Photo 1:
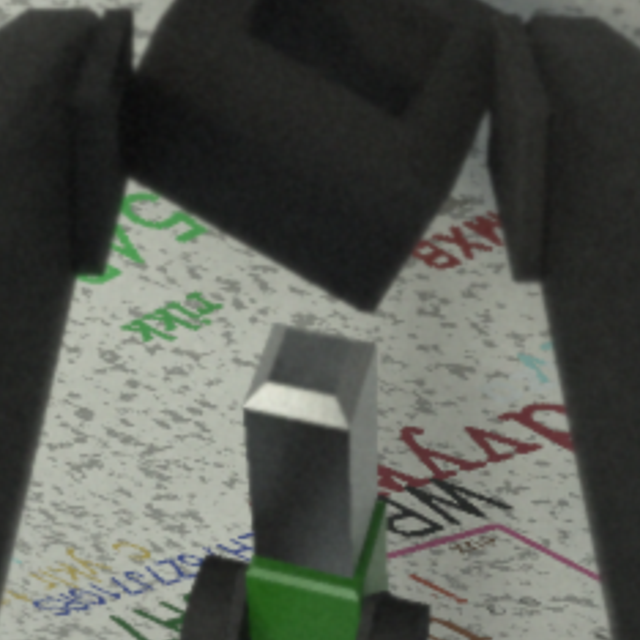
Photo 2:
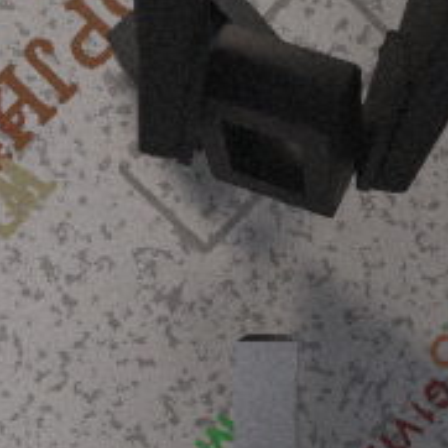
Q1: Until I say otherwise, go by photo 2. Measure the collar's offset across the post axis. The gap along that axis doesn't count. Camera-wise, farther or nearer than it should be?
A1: Nearer

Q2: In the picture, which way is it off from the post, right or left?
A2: left

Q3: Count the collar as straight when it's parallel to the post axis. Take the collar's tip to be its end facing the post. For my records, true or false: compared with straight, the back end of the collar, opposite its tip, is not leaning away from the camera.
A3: False

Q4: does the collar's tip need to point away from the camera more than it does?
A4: yes

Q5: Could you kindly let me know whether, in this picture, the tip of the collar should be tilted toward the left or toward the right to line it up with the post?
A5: The tip should be tilted toward the right.

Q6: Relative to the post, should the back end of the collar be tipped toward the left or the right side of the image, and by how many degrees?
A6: Toward the left side, 23 degrees

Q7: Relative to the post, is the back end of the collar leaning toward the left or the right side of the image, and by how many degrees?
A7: Toward the right side, 23 degrees
